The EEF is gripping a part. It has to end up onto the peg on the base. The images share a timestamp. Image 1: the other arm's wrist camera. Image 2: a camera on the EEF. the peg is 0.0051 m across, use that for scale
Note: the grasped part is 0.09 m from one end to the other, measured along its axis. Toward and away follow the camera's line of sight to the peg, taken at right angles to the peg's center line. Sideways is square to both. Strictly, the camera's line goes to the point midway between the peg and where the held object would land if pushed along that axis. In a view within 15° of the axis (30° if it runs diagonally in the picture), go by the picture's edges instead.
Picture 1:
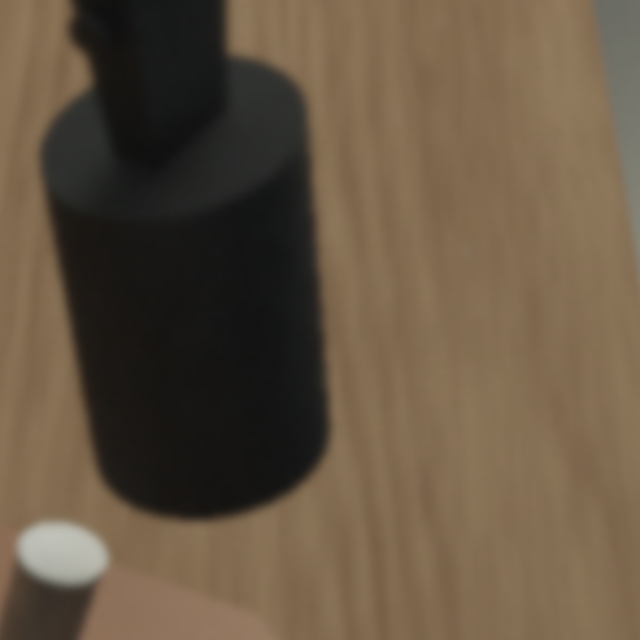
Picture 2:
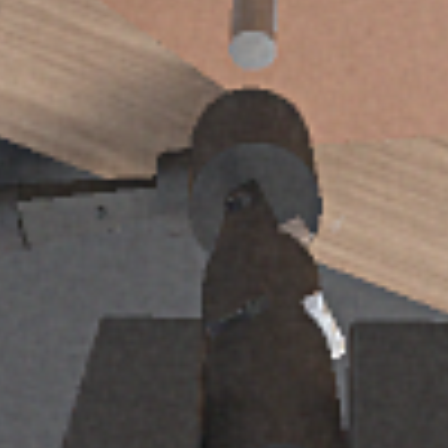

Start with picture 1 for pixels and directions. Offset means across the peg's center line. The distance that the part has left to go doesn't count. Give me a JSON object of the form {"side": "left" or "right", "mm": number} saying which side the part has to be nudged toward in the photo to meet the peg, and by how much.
{"side": "left", "mm": 6.0}
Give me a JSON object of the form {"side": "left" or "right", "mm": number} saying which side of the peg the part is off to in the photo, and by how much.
{"side": "right", "mm": 6.0}
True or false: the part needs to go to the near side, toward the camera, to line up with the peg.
True
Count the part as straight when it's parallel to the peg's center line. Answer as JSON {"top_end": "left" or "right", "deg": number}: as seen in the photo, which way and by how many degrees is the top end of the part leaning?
{"top_end": "left", "deg": 18}
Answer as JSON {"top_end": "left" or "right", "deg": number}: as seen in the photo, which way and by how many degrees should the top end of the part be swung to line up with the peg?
{"top_end": "right", "deg": 18}
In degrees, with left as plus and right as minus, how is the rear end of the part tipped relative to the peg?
+18°
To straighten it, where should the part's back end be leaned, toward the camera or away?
It should be leaned away from the camera.
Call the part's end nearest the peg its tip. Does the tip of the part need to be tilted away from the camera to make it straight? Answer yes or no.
no
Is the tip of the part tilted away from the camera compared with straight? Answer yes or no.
yes
